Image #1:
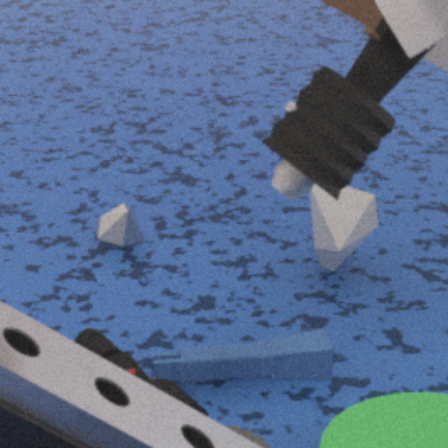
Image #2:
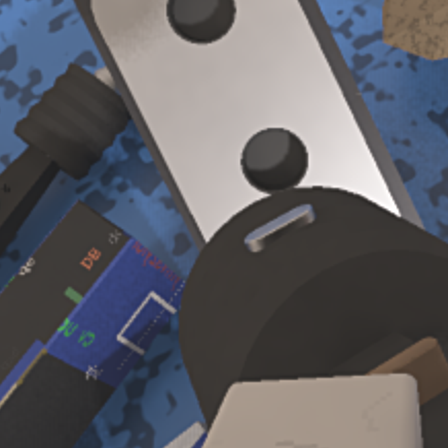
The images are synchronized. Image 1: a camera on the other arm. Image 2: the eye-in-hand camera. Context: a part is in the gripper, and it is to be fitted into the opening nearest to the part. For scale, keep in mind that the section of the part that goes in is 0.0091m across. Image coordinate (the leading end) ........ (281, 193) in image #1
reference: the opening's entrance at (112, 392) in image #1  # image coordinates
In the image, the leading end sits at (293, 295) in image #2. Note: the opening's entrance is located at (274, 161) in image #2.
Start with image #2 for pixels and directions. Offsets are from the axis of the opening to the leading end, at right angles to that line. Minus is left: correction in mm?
-1.9 mm
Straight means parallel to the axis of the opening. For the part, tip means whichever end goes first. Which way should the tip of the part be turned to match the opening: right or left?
Right
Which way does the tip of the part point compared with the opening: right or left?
Left
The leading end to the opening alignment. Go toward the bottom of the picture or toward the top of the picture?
Up
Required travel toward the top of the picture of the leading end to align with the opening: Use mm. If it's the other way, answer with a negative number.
2.5
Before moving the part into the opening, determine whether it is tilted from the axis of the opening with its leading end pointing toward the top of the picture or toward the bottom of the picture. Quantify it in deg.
Down, 1 degree
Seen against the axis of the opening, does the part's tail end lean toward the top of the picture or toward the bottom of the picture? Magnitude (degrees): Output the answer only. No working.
Up, 1 degree
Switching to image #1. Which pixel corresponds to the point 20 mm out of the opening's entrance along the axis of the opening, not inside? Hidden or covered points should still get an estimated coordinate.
(159, 331)
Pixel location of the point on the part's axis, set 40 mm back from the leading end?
(393, 49)
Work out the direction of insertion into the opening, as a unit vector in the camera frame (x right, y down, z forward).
[-0.57, 0.75, 0.32]
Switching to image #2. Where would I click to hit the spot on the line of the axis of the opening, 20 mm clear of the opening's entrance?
(274, 183)
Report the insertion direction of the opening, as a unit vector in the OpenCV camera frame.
[-0.15, -0.05, 0.99]
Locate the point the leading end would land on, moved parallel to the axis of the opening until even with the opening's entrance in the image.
(287, 177)
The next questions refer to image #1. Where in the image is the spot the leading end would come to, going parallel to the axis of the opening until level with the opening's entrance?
(122, 396)
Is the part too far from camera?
Yes
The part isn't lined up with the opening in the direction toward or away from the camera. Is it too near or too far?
Too far
